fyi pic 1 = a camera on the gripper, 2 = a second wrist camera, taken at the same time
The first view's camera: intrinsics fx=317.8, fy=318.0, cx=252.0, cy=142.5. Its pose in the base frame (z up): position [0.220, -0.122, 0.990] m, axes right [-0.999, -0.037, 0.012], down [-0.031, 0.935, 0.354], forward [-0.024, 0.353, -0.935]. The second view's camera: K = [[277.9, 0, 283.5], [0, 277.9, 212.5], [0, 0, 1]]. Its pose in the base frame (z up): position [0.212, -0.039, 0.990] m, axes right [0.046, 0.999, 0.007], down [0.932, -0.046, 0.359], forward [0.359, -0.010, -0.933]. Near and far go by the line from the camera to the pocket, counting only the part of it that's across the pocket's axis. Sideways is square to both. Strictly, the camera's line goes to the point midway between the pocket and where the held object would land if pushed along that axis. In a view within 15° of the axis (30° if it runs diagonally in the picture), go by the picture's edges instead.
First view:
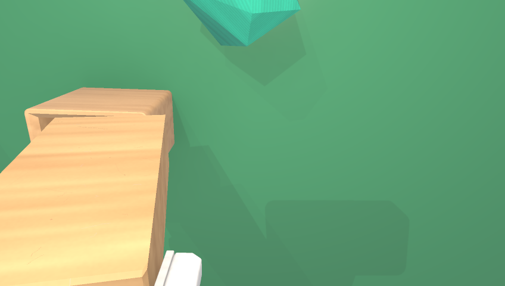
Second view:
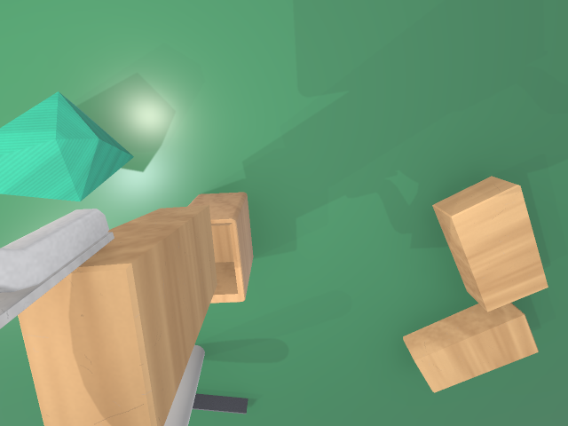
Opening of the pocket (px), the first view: (90, 147)
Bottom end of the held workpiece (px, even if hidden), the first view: (116, 141)
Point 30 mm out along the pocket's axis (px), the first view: (41, 186)
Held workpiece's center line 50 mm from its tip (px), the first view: (74, 240)
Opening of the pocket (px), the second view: (210, 264)
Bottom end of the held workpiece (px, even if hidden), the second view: (190, 247)
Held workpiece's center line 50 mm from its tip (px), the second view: (138, 305)
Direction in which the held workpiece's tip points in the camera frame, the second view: [-0.08, -0.17, 0.98]
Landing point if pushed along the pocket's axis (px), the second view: (194, 240)
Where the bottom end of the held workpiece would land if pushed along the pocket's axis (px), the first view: (122, 135)
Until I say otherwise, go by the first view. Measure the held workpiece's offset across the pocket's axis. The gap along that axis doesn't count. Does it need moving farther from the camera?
Yes.
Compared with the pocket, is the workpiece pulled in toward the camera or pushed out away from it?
Pulled in
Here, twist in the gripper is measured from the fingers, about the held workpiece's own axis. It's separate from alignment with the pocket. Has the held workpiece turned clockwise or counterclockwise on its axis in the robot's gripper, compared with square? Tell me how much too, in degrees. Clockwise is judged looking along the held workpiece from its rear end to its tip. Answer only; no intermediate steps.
0°
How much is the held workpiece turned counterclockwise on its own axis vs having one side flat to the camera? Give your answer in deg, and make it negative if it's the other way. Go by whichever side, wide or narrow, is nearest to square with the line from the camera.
26
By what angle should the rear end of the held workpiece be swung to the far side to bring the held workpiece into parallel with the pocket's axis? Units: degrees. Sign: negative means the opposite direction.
6
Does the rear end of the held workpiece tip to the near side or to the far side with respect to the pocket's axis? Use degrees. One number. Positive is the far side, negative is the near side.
-6
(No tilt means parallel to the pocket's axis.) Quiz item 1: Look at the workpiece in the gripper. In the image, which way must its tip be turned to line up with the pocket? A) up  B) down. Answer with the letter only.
B
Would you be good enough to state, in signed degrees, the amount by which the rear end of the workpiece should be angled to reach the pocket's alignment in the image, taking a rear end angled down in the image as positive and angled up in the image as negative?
-11°
